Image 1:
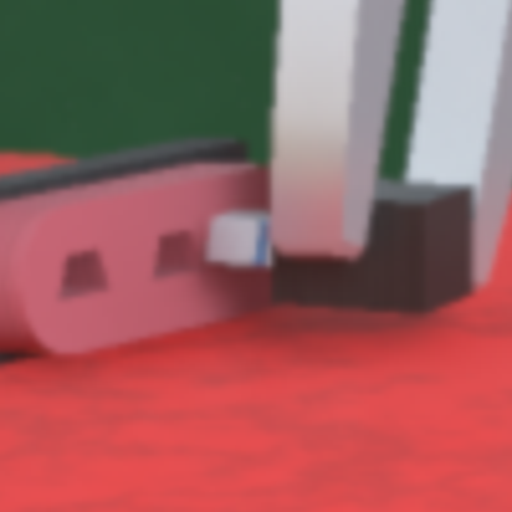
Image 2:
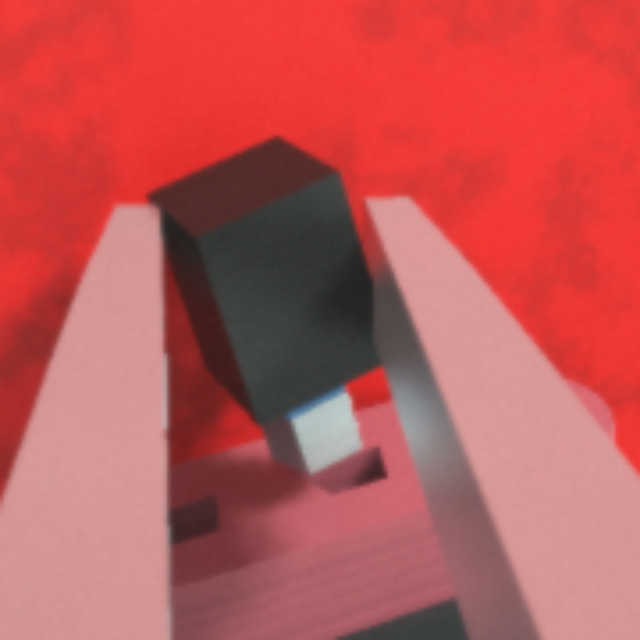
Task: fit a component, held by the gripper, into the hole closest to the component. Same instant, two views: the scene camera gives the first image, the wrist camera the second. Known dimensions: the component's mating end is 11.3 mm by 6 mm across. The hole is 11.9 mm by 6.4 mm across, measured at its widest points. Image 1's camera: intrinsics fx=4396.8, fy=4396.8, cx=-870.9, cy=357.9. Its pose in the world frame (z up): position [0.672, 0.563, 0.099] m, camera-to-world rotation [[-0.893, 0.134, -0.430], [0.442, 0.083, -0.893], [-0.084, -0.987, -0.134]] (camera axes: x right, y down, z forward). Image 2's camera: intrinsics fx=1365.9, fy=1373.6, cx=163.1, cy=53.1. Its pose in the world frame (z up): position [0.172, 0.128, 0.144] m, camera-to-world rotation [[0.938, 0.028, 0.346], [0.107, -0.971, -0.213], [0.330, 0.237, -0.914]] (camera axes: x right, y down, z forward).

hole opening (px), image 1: (176, 253)
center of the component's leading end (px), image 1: (221, 234)
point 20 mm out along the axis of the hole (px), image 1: (288, 258)
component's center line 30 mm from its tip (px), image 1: (415, 247)
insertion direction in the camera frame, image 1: [-0.63, -0.05, 0.78]
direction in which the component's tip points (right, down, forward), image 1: [-0.77, -0.08, 0.63]
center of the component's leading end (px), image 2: (325, 450)
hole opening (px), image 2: (348, 472)
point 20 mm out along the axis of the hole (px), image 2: (337, 321)
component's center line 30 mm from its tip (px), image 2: (251, 222)
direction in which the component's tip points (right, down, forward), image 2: [0.30, 0.91, 0.28]
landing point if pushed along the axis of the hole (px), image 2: (328, 492)
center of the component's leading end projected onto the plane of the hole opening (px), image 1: (191, 233)
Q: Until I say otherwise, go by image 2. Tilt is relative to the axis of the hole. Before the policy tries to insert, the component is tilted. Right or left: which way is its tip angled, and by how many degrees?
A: Right, 11.7 degrees
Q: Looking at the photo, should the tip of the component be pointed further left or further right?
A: It should be pointed further left.
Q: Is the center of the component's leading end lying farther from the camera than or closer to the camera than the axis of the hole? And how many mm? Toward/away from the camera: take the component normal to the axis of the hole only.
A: closer, 3.8 mm
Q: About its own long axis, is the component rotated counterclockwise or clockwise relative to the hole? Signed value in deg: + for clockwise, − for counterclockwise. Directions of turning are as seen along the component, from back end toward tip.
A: -0.6
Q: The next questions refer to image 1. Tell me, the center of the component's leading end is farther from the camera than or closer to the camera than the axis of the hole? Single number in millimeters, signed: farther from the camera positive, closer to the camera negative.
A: +3.3
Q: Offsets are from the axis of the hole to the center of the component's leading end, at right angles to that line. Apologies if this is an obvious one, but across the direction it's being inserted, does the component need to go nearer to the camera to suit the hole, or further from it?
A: nearer
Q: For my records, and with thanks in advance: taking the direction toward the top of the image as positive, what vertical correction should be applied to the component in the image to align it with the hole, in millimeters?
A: -3.1 mm
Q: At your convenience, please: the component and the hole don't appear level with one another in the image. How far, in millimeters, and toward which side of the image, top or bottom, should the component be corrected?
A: Toward the bottom, 3.1 mm
